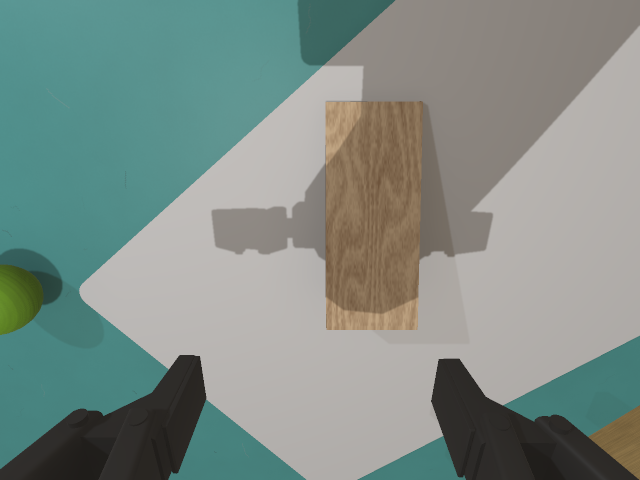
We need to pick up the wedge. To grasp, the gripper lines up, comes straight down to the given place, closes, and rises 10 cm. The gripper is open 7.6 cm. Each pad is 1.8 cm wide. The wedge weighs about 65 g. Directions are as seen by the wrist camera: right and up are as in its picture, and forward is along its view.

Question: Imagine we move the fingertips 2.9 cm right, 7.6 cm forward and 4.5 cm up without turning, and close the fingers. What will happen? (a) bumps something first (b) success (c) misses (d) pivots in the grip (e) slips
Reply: b

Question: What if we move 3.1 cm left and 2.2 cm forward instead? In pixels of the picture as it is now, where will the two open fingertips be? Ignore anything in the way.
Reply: [143, 355] and [337, 357]

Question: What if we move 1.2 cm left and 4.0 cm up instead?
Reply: [165, 256] and [396, 258]
